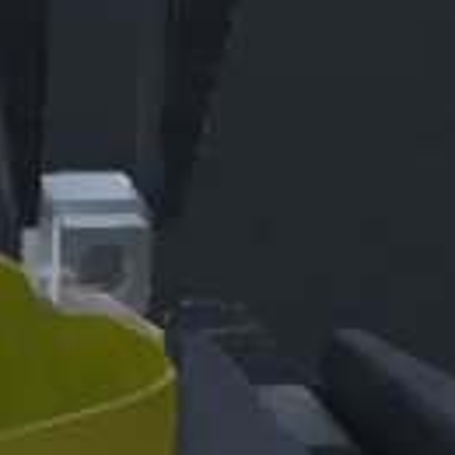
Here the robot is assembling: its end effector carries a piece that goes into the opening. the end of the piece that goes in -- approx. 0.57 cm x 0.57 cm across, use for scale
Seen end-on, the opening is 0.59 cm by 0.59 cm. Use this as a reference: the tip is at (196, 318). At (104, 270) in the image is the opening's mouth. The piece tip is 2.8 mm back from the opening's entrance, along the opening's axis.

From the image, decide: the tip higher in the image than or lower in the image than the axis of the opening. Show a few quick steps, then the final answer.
Tip at (196, 318), opening at (104, 270)
Gap along the axis ≈ 2.8 mm
Pushed straight in, it lands at (191, 312)
Its miss has a component of 40.6 px down in the image
Scale that way ≈ 8.55 px/mm
Offset = 40.6 / 8.55 = 4.7 mm
=> lower
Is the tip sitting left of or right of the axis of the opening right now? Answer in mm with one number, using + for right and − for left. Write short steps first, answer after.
Tip at (196, 318), opening at (104, 270)
Gap along the axis ≈ 2.8 mm
Pushed straight in, it lands at (191, 312)
Its miss has a component of 89.4 px right
Scale that way ≈ 8.89 px/mm
Offset = 89.4 / 8.89 = 10.1 mm
=> 10.1
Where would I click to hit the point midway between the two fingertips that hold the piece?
(259, 407)
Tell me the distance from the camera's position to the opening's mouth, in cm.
23.8 cm
